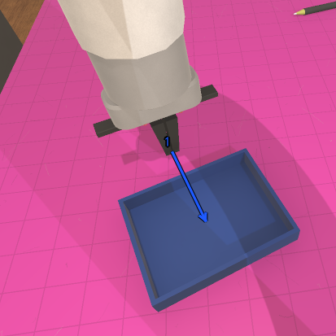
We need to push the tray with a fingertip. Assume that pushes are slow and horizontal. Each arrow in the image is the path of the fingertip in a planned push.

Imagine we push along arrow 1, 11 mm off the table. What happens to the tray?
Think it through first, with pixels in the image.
The push goes from (172, 152) to (205, 220).
In the image, it goes mostly down.
The center of mass is at (208, 221).
The push's line passes through the center of mass.
Pushing down, through the center of mass, slides it with almost no turn.
Answer: It slides along with almost no turn.
